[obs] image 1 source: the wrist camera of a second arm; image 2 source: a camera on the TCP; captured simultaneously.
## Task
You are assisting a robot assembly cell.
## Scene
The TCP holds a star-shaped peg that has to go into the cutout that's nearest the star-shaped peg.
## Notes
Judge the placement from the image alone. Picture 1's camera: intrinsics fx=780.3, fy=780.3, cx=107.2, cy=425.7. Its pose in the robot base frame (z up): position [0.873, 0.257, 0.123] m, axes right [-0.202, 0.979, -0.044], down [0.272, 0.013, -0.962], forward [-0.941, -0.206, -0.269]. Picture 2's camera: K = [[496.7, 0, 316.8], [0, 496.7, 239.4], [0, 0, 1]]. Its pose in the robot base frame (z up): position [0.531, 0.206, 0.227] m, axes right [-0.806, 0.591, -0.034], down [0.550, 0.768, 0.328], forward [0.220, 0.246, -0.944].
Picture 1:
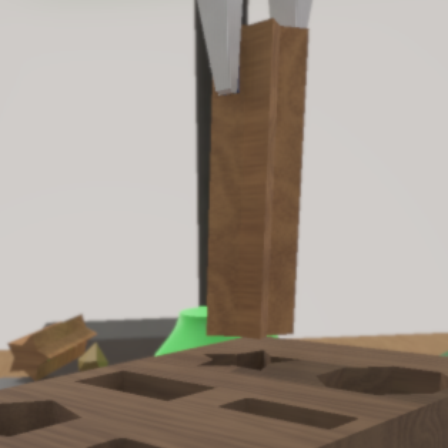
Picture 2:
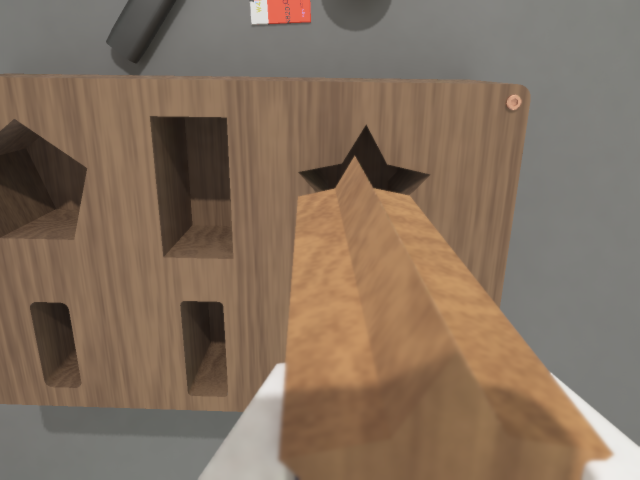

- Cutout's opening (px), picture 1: (244,359)
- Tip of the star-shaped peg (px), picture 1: (246,333)
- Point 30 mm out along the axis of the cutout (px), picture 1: (244,287)
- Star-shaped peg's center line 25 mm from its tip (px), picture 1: (248,271)
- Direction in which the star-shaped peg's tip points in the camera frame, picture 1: [0.00, 0.97, 0.24]
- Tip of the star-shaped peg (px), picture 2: (353,213)
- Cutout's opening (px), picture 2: (363,194)
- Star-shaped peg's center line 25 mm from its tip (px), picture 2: (361,238)
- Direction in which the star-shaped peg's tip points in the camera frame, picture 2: [-0.02, -0.33, 0.94]
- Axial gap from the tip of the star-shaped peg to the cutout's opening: 12 mm
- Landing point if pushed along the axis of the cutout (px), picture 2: (352,204)
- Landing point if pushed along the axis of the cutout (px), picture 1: (245,362)
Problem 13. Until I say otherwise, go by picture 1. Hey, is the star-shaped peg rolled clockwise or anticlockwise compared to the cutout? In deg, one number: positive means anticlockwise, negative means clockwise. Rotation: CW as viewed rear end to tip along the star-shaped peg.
1
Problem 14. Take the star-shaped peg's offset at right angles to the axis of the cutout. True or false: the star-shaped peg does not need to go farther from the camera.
False
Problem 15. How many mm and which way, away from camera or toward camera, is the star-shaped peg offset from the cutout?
5 mm toward the camera.
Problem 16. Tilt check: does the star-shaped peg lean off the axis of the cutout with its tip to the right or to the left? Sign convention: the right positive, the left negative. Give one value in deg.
-2
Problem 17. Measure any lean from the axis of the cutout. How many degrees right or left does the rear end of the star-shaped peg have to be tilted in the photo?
2° left.
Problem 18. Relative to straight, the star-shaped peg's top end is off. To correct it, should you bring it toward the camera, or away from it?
toward
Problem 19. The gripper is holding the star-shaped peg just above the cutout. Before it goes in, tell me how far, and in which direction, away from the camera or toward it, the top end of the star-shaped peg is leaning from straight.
2 degrees, away from the camera
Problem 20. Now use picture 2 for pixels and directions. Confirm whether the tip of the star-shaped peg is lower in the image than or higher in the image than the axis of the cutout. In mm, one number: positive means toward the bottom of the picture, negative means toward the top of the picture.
4
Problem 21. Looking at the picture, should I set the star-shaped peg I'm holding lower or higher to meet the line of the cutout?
higher
